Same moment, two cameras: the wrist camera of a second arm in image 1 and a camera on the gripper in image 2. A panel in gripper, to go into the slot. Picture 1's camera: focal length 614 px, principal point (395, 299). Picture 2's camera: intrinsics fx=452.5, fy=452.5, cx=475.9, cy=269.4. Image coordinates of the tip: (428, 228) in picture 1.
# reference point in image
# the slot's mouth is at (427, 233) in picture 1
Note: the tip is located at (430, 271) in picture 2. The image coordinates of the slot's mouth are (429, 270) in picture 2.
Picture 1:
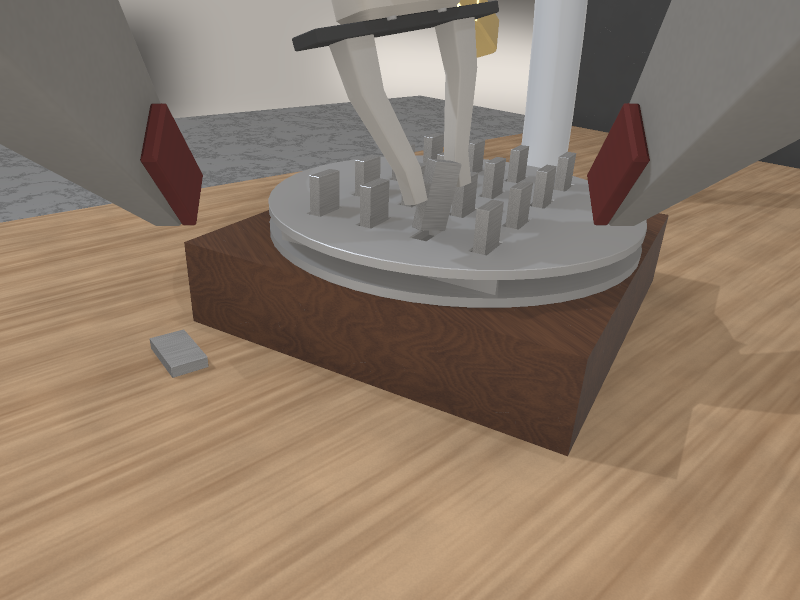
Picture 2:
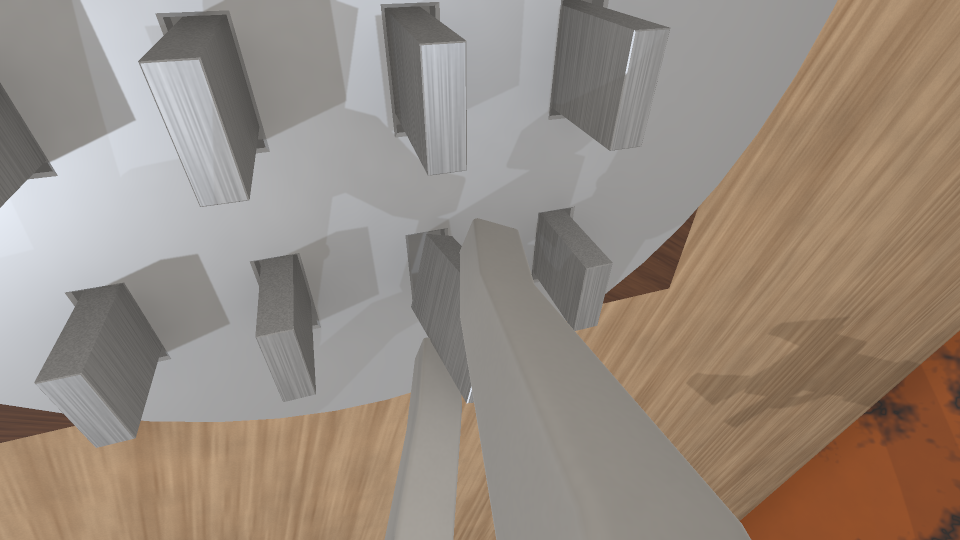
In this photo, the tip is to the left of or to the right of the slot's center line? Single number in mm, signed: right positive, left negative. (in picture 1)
0
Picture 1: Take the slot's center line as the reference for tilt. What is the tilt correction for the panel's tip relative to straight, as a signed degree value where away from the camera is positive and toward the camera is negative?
+7°
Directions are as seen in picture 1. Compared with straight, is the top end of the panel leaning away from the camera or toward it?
Away
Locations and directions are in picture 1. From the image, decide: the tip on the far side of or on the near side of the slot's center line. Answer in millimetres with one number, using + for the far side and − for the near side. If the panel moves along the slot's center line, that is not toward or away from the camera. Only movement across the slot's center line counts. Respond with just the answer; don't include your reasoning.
1
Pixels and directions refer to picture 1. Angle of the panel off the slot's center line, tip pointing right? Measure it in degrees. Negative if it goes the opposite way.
-10
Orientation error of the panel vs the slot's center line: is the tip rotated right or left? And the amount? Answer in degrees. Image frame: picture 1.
10° left
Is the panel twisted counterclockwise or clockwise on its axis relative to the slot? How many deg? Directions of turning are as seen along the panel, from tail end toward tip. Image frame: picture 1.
18° clockwise
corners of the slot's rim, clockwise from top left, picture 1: (410, 237), (429, 226), (444, 229), (425, 240)
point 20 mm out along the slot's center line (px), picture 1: (429, 198)
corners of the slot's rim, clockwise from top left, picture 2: (408, 237), (445, 230), (448, 299), (415, 306)
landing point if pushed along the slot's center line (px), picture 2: (428, 266)
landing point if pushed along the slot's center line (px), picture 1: (428, 232)
